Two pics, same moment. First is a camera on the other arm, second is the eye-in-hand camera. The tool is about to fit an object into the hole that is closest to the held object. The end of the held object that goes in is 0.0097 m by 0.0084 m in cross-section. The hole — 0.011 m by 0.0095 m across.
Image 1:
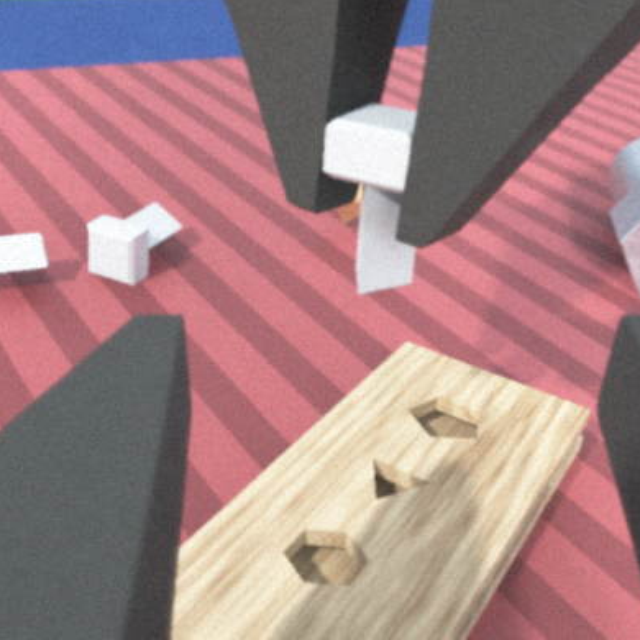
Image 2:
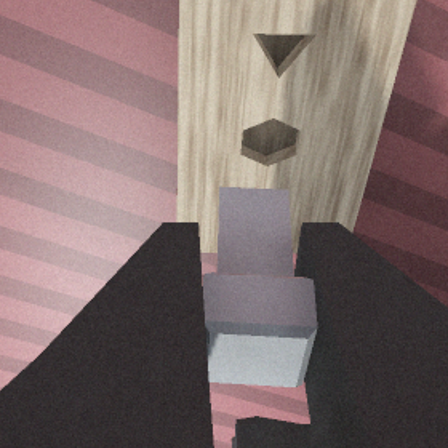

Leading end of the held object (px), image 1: (375, 284)
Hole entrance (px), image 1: (393, 479)
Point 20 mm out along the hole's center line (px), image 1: (410, 378)
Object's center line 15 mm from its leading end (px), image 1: (382, 192)
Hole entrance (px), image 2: (282, 49)
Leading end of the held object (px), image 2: (252, 198)
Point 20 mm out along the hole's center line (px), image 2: (295, 124)
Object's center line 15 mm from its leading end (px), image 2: (253, 283)
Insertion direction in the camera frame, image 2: [0.01, -0.71, 0.70]
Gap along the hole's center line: 34.6 mm
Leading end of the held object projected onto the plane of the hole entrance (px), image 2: (239, 55)
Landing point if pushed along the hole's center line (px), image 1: (349, 466)
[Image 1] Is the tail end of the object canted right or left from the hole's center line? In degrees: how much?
Left, 2.9°
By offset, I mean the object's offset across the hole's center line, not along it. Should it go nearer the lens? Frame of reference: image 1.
Yes
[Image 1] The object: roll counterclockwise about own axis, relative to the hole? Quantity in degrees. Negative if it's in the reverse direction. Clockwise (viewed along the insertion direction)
0.0
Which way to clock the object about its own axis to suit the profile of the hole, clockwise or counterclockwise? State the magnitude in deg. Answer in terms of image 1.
0.0°
